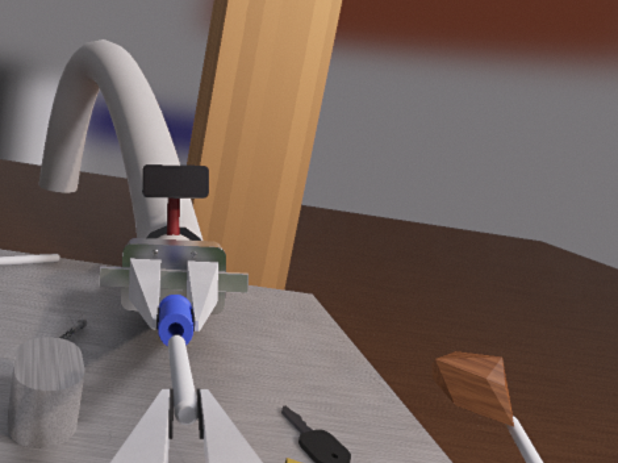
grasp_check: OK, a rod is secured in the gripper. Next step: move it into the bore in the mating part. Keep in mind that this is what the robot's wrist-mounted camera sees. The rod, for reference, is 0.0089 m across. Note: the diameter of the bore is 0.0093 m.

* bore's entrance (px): [175, 330]
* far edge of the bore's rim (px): [176, 339]
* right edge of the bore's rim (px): [183, 330]
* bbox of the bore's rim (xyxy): [167, 322, 183, 338]
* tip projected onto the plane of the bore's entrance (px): [175, 327]
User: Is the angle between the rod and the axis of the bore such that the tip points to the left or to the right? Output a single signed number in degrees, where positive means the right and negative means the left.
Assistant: -2
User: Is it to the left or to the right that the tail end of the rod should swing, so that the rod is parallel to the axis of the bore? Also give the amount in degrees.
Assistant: left, 2°
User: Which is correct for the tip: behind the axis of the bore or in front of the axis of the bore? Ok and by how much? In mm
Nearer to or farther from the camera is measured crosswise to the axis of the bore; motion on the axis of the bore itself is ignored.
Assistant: in front, 1.7 mm
